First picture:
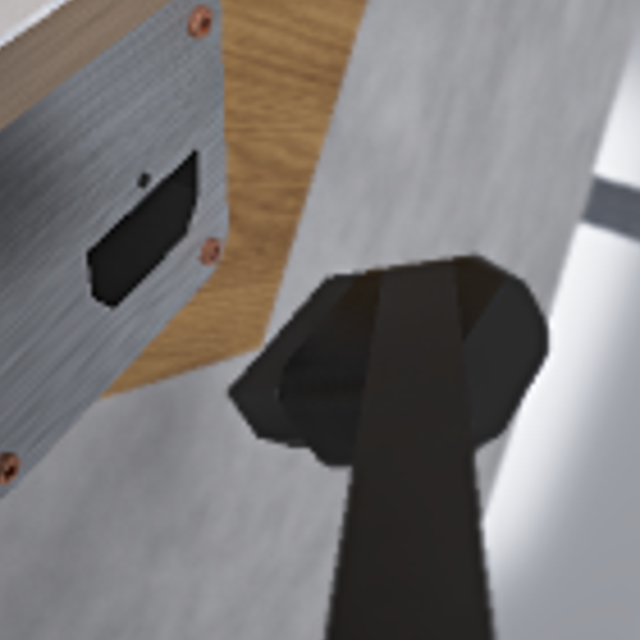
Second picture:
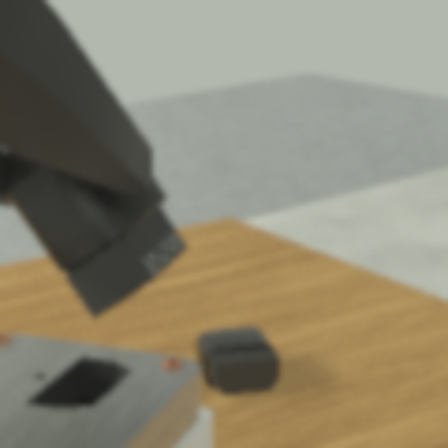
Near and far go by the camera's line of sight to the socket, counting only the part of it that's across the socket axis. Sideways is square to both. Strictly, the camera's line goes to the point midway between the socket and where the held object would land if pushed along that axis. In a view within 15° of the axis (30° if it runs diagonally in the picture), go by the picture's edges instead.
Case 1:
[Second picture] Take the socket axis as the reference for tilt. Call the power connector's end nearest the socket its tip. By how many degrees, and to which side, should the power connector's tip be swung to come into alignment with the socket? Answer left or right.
32 degrees, left
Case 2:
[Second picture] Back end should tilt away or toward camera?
toward
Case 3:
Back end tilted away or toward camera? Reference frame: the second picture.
away
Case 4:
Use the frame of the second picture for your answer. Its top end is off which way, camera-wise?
Away from the camera.
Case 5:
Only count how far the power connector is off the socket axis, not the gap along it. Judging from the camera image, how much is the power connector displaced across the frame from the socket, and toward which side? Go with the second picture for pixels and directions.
12 mm toward the right
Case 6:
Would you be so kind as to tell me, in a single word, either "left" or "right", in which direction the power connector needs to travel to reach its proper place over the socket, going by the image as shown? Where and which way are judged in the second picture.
left
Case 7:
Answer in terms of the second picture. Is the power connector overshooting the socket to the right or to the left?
right
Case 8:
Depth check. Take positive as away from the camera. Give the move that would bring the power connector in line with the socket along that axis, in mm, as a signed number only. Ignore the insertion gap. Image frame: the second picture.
+5
